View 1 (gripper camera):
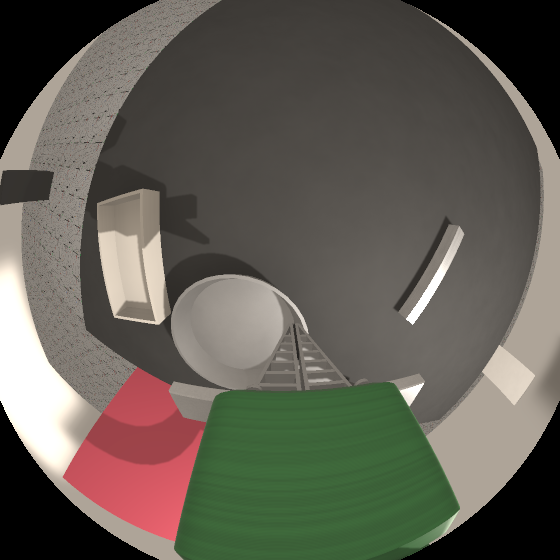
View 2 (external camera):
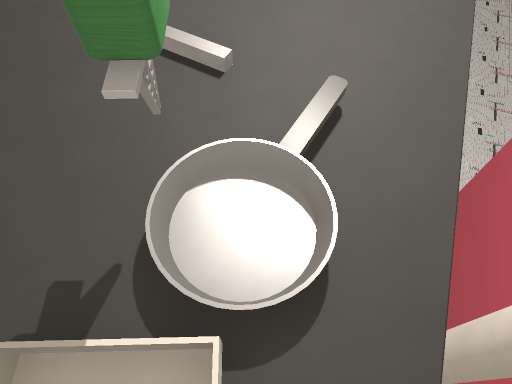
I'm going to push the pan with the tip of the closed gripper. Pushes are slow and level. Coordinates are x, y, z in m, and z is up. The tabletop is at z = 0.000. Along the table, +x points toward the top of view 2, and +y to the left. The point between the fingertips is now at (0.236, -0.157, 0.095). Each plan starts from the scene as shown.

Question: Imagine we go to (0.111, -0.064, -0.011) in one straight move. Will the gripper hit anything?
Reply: Yes.

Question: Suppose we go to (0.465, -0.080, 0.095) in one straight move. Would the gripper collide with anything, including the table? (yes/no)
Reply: no

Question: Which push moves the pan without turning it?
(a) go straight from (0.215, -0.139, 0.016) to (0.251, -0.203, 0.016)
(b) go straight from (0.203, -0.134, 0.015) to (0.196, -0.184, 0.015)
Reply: (b)

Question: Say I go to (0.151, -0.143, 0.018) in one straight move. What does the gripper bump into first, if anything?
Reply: The pan

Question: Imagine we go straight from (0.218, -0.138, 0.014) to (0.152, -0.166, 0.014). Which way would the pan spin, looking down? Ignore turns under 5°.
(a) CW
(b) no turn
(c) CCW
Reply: c

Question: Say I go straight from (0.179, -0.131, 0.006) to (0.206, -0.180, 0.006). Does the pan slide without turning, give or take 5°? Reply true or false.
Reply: false

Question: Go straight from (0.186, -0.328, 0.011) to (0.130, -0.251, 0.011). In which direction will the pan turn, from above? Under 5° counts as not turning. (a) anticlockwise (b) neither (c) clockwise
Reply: c

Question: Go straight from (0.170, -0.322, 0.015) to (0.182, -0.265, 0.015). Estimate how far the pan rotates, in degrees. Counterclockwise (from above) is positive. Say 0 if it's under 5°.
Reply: 0

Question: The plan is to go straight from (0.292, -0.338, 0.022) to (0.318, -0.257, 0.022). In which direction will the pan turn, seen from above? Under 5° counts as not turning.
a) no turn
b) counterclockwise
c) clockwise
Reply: b

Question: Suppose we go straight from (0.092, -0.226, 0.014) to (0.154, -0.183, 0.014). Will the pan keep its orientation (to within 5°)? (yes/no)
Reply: no
